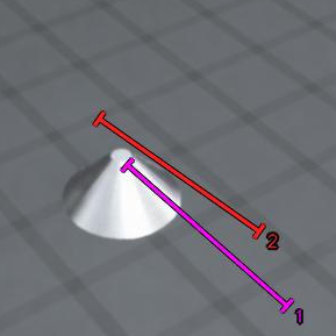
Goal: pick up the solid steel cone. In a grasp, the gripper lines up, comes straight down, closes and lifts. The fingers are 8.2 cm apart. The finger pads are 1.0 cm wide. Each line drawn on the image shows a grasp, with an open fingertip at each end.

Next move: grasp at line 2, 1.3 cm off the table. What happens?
A finger catches its edge, and pushes it aside.
